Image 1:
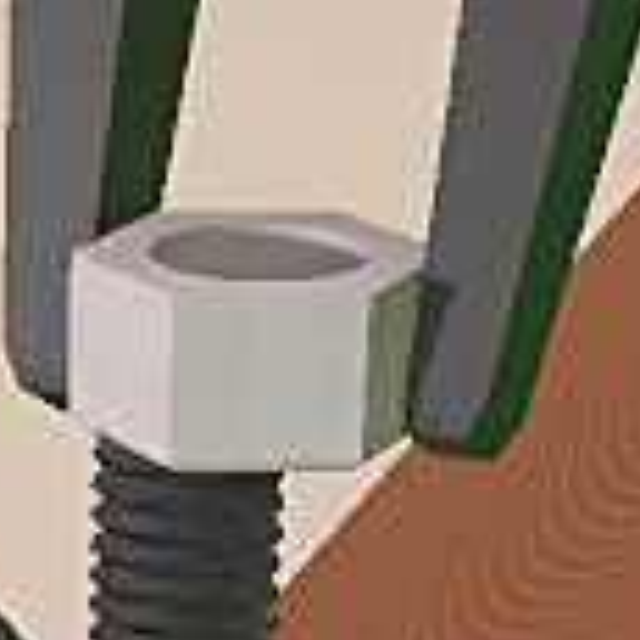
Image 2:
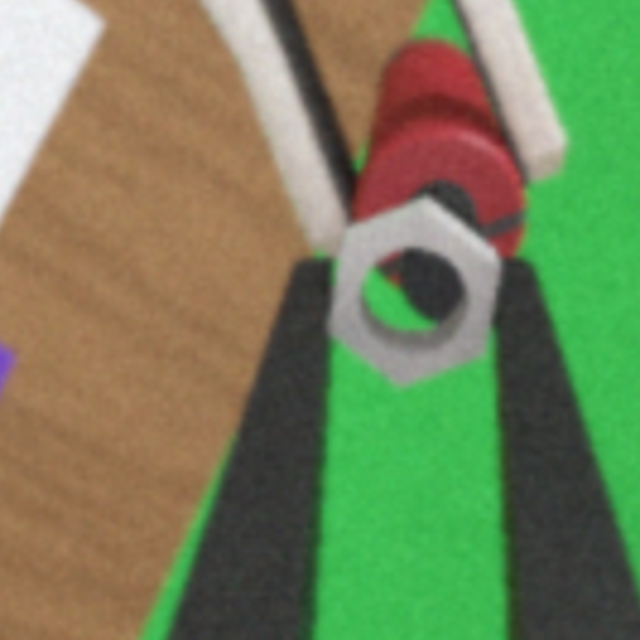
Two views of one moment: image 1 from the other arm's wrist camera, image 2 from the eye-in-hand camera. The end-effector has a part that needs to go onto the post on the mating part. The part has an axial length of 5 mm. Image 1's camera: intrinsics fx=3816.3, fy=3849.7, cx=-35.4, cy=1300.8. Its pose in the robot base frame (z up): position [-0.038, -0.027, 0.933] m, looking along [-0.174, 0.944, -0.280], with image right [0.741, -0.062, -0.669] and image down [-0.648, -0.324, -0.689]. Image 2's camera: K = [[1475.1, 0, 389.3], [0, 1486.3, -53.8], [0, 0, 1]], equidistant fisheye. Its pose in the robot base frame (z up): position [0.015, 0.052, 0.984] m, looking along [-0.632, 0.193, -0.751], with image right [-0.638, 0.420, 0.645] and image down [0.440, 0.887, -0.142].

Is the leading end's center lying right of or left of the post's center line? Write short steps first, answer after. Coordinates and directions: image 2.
Leading end at (413, 280), post at (445, 281)
Gap along the axis ≈ 0.1 mm
Pushed straight on, it lands at (413, 280)
Its miss has a component of 31.9 px left
Scale that way ≈ 15.65 px/mm
Offset = 31.9 / 15.65 = 2.0 mm
Final answer: Left
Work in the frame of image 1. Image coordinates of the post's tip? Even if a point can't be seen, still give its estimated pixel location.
(189, 420)
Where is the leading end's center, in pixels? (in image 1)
(253, 424)
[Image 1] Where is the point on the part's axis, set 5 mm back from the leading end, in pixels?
(260, 255)
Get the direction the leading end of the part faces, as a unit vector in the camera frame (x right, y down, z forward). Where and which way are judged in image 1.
[0.00, 0.87, 0.49]
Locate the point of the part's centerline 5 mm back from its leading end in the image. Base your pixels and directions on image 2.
(413, 300)
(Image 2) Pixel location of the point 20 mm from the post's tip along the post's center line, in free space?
(453, 375)
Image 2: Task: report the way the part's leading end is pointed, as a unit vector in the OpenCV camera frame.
[0.02, -0.02, 1.00]
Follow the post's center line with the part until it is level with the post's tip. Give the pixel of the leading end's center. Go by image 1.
(253, 428)
